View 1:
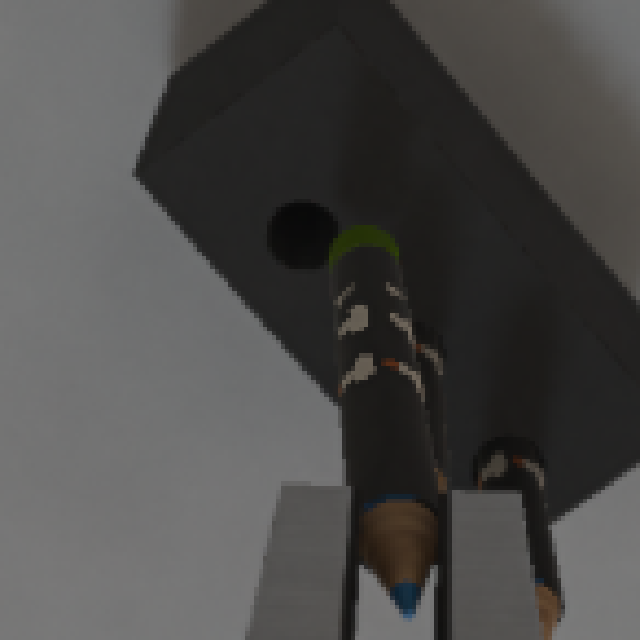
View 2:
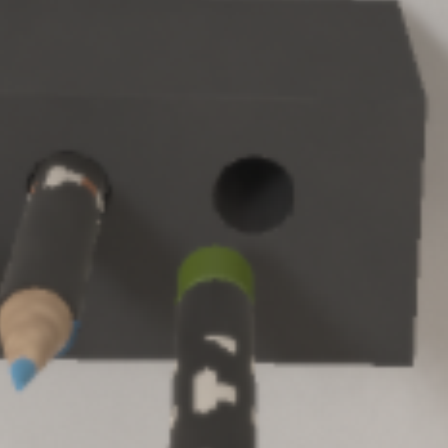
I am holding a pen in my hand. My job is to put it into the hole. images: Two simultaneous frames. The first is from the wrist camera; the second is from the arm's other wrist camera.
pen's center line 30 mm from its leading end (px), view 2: (213, 425)
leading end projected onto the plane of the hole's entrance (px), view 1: (364, 231)
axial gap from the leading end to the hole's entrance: 7.7 mm
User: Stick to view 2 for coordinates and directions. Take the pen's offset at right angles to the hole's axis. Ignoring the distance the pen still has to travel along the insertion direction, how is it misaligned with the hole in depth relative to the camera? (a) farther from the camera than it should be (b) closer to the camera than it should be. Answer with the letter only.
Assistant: a
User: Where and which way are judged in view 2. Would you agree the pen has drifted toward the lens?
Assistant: No
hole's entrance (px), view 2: (253, 196)
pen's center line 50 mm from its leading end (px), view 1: (384, 427)
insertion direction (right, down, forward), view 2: [-0.03, -0.19, 0.98]
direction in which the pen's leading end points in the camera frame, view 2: [-0.04, -0.26, 0.97]
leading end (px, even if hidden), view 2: (215, 276)
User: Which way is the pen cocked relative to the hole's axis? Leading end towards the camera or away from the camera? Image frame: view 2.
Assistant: towards
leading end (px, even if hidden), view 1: (363, 254)
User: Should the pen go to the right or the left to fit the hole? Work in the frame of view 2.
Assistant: It should go to the right.
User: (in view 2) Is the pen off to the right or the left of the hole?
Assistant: It's off to the left.
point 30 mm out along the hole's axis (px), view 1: (293, 337)
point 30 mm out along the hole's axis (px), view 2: (254, 309)
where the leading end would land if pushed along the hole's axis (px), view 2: (216, 248)
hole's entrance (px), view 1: (303, 236)
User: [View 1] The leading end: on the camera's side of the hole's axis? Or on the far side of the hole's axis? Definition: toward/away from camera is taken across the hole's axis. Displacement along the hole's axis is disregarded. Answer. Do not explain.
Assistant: camera's side
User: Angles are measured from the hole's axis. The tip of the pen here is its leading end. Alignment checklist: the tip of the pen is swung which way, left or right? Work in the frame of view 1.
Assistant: left
